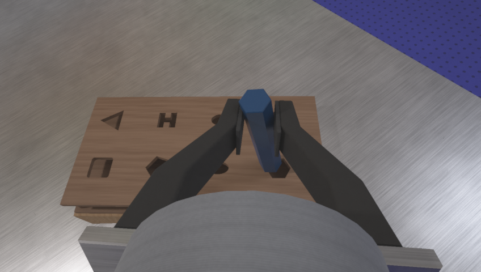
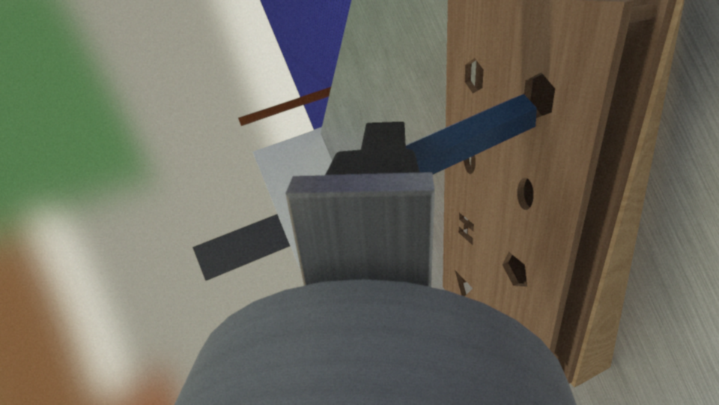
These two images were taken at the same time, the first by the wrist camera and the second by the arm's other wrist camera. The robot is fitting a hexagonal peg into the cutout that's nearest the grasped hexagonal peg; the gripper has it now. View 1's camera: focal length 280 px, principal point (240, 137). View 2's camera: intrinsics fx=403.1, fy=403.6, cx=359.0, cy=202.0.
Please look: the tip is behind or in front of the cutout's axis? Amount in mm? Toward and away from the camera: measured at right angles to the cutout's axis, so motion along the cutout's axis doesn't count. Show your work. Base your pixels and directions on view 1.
View 1: tip at (270, 163), cutout at (278, 168)
View 2: tip at (524, 112), cutout at (538, 96)
Let g be the gap along the axis, d the offset away from view 1's camera, and s the offset to the right in view 1
s ≈ -6.5 mm
In view 1 it looks 2.2 mm out along the axis: 0.42 g + 0.91 d + 0.03 s = 2.2
In view 2 it looks 6.6 mm out along the axis: 0.74 g + 0.56 d - 0.37 s = 6.6
Solving: g = 5.7 mm, d = 0.0 mm
So: 0.0 mm
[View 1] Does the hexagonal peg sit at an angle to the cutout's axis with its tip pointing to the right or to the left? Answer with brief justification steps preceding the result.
Tip at (270, 163)
50 mm back along its center line: (263, 134)
If it were straight, that would be at (275, 130)
The difference has a component of 11.3 px to the left
At about 1.56 px/mm, that's 11.3 / 1.56 = 7.2 mm
Its rear end leans asin(7.2 / 50) = 8° that way, so its tip points to the right
So: Right
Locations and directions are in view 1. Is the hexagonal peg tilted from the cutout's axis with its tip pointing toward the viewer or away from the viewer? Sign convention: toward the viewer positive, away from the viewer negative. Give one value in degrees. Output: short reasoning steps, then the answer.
Tip at (270, 163)
50 mm back along its center line: (263, 134)
If it were straight, that would be at (275, 130)
The difference has a component of 5.1 px toward the viewer
At about 1.32 px/mm, that's 5.1 / 1.32 = 3.9 mm
Its rear end leans asin(3.9 / 50) = 4° that way, so its tip points away from the viewer
So: -4
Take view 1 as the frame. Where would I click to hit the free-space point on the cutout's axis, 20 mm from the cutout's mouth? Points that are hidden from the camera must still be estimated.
(280, 156)
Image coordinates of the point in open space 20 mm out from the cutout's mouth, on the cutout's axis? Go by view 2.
(500, 104)
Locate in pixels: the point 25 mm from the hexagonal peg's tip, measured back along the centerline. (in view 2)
(478, 132)
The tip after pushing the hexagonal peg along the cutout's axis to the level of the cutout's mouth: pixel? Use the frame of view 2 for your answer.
(534, 109)
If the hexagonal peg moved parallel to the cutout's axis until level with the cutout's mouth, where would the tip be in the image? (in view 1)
(270, 166)
